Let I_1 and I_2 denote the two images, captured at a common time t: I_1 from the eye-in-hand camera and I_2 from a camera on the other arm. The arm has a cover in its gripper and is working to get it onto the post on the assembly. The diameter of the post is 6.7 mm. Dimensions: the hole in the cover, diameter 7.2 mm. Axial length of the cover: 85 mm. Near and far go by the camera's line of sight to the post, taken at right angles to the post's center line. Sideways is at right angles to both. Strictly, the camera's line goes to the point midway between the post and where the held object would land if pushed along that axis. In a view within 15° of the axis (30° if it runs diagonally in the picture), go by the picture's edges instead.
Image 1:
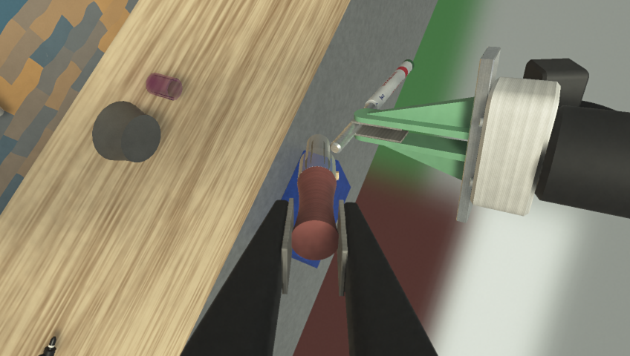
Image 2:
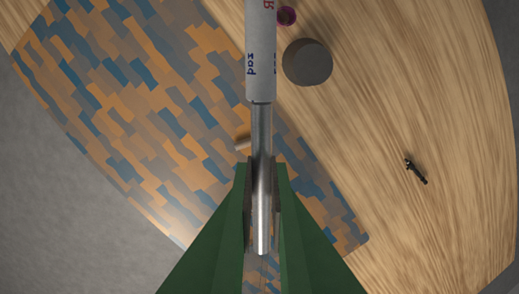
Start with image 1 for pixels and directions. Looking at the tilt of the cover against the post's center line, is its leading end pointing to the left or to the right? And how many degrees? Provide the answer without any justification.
Left, 16 degrees
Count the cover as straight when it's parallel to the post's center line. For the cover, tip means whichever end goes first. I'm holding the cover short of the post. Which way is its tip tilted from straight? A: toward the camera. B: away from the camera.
B
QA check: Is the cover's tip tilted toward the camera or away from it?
The tip is tilted 21° away from the camera.
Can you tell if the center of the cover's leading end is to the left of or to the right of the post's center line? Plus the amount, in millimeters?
Left, 8.0 mm
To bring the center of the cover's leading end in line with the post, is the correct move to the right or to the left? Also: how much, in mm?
Right, 8.0 mm
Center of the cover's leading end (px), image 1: (318, 144)
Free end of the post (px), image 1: (334, 148)
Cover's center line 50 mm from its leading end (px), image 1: (316, 191)
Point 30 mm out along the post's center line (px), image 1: (309, 177)
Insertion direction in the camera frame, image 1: [0.44, -0.52, 0.73]
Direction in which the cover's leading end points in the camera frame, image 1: [0.02, -0.47, 0.88]
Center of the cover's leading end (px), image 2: (255, 242)
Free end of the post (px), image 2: (261, 250)
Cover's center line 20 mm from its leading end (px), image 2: (251, 286)
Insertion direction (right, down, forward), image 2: [-0.01, -0.93, -0.37]
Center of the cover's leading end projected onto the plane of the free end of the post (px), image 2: (255, 237)
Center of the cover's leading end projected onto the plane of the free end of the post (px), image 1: (320, 142)
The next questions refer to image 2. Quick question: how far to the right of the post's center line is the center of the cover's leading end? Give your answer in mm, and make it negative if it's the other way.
-2.5
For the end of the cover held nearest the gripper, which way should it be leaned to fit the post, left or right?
right
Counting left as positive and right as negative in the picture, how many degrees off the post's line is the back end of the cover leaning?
6°
